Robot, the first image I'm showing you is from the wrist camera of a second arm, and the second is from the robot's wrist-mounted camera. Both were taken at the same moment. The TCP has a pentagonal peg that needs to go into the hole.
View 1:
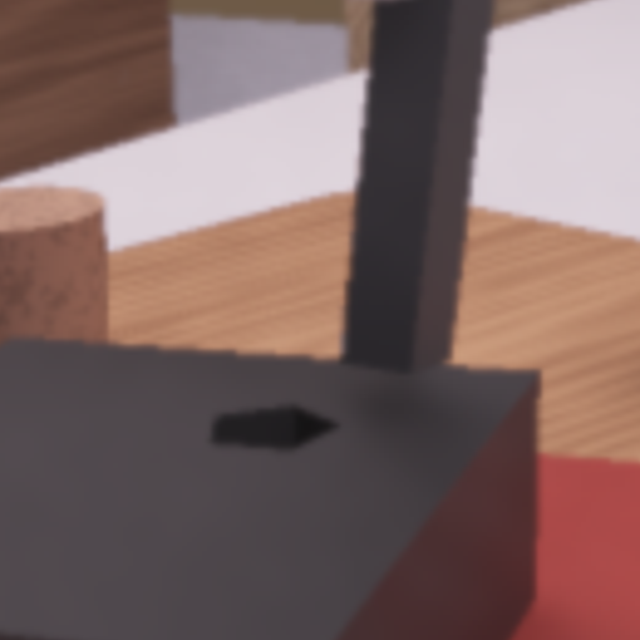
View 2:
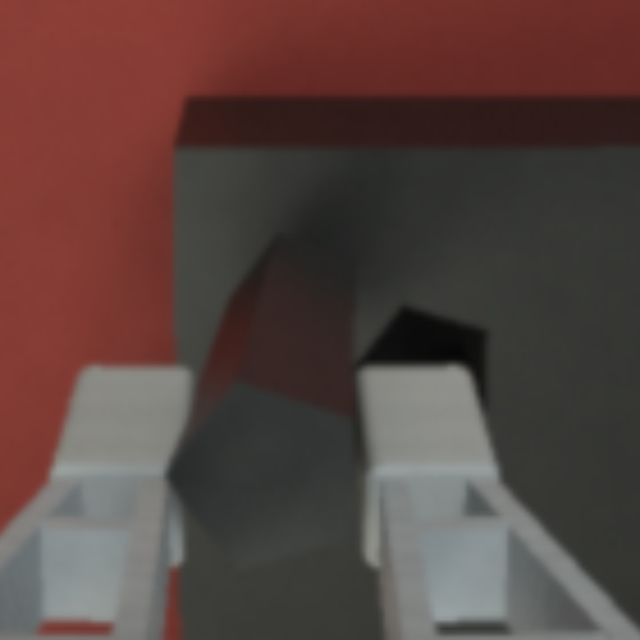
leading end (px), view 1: [389, 356]
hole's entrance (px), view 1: [270, 427]
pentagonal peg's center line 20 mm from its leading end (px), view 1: [408, 184]
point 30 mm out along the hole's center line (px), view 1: [260, 164]
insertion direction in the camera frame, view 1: [0.07, 0.91, 0.40]
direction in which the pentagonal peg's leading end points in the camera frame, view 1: [-0.04, 0.91, 0.40]
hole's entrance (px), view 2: [424, 374]
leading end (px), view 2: [299, 297]
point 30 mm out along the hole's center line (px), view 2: [449, 479]
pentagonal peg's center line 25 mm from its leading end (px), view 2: [290, 348]
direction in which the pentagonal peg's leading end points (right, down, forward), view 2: [0.04, -0.03, 1.00]
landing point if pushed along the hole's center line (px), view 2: [298, 284]
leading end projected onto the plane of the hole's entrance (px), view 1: [390, 396]

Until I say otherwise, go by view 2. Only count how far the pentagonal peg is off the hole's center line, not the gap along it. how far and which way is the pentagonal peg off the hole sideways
11.8 mm left

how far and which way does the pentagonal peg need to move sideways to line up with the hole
11.8 mm right

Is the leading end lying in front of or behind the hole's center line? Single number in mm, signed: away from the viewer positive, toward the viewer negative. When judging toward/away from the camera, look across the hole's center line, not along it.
-11.9

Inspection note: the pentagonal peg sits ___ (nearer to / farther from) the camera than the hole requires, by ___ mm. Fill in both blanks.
Nearer to, 11.9 mm

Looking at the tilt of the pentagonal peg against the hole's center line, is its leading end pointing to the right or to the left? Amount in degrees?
1.6 degrees right

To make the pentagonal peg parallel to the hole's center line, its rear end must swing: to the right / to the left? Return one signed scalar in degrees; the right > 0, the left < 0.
1.6

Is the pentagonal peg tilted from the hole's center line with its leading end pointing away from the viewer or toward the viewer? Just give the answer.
away
